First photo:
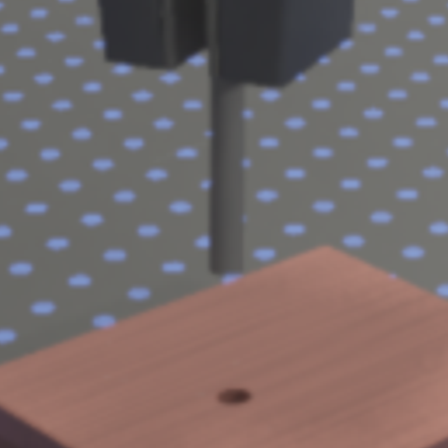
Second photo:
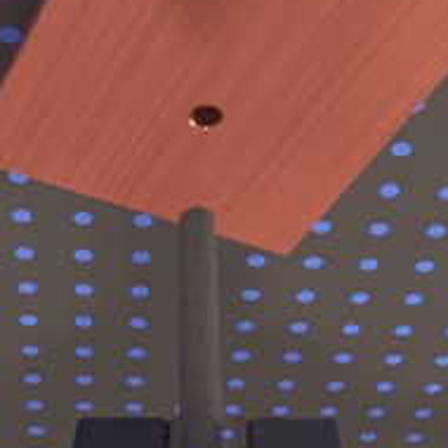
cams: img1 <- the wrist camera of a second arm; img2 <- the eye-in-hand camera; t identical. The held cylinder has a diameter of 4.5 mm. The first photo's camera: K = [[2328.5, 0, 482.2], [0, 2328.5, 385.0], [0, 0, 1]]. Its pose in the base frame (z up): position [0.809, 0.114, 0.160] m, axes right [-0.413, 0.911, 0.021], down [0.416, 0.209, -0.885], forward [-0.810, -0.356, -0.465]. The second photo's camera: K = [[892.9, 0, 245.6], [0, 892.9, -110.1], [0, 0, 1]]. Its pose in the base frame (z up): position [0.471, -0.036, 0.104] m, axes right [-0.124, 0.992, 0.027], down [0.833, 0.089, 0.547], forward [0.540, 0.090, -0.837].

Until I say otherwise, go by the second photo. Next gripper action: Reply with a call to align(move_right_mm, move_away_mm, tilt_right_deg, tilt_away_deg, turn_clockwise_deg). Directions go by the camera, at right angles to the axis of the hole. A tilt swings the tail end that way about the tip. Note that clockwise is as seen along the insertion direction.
align(1.0, 1.0, -2, 1, 0)
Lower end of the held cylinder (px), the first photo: (226, 269)
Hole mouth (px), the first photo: (233, 395)
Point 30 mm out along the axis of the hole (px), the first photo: (227, 188)
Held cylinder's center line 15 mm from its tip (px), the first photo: (227, 162)
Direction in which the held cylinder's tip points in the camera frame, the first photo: [-0.06, 0.89, 0.46]
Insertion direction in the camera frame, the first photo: [-0.02, 0.88, 0.47]
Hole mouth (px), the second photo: (206, 116)
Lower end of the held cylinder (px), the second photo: (197, 218)
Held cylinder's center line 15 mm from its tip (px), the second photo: (199, 328)
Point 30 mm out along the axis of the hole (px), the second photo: (203, 310)
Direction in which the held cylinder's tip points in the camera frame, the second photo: [-0.06, -0.53, 0.84]
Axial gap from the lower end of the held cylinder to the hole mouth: 18.0 mm
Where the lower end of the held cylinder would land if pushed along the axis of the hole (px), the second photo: (199, 112)
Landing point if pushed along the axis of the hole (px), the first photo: (230, 391)
